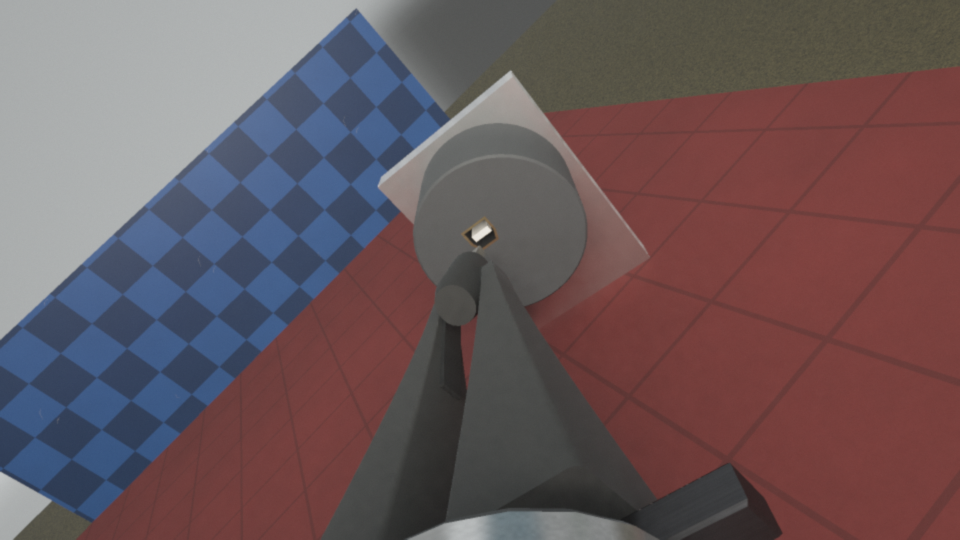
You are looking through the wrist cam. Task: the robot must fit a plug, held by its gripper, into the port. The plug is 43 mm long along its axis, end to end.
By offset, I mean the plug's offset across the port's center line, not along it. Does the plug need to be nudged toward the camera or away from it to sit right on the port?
Toward it
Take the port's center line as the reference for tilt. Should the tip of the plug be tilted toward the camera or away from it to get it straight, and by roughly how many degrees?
Toward the camera, 15°
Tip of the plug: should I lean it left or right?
Left.
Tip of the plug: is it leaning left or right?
Right.
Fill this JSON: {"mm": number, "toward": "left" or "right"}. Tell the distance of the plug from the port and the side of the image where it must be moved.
{"mm": 1.5, "toward": "right"}
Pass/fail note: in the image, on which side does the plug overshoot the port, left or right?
Left
